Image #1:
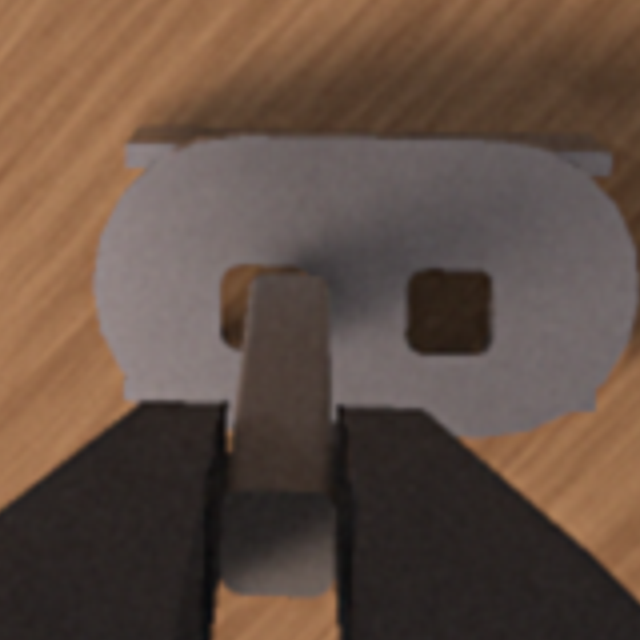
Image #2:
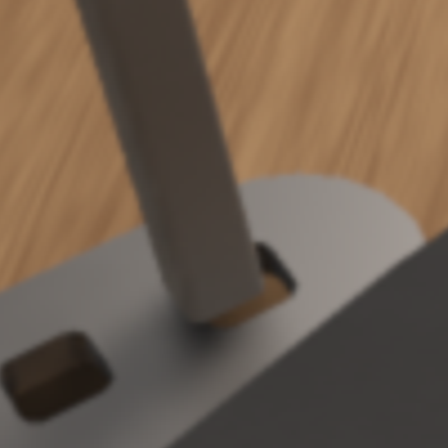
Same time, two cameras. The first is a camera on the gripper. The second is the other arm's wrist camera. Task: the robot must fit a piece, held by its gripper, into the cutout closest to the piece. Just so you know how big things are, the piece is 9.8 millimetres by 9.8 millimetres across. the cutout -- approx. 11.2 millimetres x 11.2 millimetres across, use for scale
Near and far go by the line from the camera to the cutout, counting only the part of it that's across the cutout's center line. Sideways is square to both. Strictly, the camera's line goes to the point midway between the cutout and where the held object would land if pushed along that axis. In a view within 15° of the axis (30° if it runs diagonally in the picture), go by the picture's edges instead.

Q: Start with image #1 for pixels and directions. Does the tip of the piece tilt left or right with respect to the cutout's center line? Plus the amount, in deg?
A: 0 degrees
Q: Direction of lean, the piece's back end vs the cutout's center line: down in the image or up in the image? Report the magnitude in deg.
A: down, 2 degrees
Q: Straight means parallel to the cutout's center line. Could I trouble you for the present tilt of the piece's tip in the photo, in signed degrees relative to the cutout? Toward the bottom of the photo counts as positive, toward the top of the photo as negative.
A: -2°
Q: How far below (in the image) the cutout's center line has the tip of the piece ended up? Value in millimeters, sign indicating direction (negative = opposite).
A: 0
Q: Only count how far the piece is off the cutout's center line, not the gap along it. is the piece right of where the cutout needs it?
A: yes
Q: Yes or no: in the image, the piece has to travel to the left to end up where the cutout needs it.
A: Yes
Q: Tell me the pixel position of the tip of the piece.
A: [289, 312]
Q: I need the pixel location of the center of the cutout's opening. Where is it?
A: [264, 308]
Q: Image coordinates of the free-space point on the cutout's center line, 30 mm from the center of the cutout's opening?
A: [259, 366]
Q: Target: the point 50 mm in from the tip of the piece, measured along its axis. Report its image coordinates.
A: [282, 439]
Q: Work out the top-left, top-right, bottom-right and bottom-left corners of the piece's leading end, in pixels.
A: [250, 273], [329, 275], [327, 351], [248, 349]
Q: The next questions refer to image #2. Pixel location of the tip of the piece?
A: [213, 284]
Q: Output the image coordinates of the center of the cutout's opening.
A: [241, 284]
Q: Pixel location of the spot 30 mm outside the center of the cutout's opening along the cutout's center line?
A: [191, 99]
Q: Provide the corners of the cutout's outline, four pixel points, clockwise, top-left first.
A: [177, 277], [262, 235], [305, 291], [218, 335]
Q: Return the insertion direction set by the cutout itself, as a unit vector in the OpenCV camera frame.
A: [0.03, 0.73, 0.68]
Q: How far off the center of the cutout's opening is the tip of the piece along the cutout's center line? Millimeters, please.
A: 2 mm
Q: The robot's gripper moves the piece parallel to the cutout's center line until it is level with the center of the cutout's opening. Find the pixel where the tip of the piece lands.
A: [217, 296]
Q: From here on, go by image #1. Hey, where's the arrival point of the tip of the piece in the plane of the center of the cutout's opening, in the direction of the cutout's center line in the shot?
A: [289, 309]
